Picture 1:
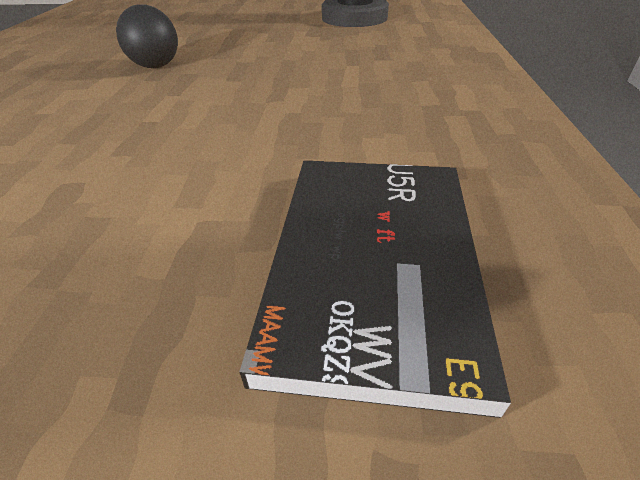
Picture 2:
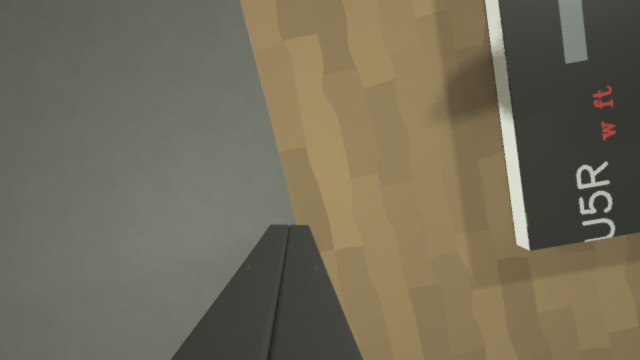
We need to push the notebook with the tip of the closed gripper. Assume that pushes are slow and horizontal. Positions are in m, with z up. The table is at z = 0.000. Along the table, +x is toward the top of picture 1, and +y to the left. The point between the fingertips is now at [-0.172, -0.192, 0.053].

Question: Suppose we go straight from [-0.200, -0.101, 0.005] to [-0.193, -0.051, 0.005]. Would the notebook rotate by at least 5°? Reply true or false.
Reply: false
